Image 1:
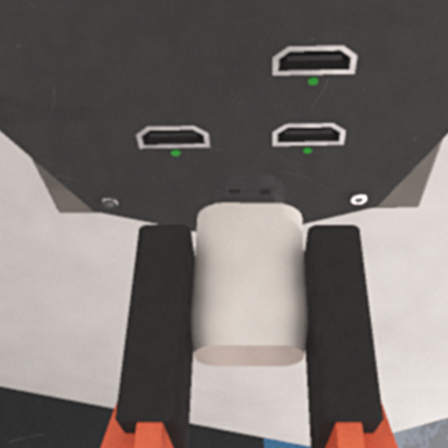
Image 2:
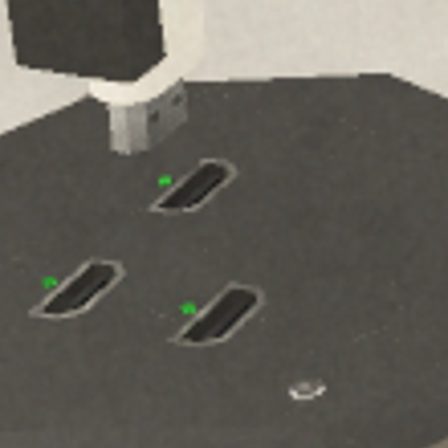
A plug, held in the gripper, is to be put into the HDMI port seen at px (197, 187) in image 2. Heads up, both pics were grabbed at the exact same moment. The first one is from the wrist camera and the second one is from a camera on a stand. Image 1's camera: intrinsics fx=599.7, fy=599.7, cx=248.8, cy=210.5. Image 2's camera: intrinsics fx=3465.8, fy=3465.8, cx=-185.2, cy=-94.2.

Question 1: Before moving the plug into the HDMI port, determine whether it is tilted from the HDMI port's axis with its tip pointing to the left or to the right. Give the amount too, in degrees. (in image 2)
left, 2°
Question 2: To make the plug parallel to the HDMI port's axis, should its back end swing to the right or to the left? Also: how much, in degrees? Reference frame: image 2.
left, 2°
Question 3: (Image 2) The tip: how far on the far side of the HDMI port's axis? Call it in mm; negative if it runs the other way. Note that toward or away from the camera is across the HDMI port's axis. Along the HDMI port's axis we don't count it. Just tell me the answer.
-18.6
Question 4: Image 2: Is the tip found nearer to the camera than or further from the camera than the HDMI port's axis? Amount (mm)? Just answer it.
nearer, 18.6 mm
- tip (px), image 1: (249, 182)
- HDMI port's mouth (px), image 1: (172, 137)
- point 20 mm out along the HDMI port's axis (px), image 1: (166, 207)
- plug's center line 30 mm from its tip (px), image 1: (249, 312)
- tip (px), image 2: (154, 133)
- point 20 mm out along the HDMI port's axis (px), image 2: (180, 62)
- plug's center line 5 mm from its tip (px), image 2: (151, 100)
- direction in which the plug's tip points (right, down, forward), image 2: [0.12, 0.91, 0.39]
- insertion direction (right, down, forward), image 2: [0.16, 0.92, 0.36]
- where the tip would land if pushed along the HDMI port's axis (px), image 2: (170, 251)
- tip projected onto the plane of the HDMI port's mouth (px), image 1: (249, 117)
